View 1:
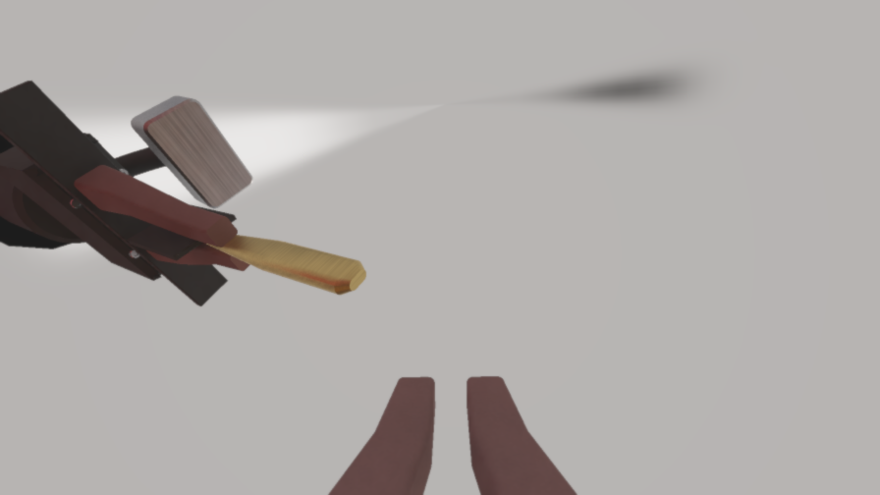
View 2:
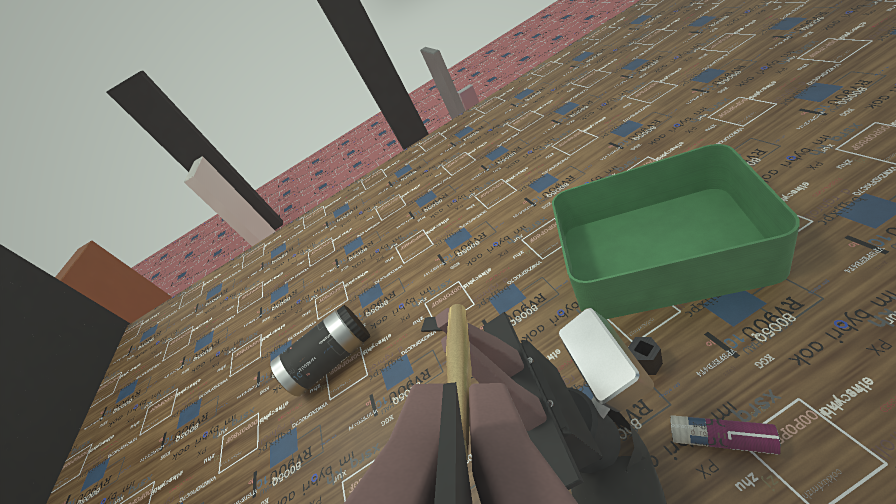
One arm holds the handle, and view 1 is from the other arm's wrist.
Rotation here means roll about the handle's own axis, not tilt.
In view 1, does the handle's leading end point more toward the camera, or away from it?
Toward
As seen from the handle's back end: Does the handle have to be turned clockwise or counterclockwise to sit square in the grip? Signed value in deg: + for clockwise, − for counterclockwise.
+6.6
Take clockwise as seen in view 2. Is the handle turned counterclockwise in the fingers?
Yes
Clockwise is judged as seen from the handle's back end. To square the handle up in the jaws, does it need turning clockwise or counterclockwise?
Clockwise
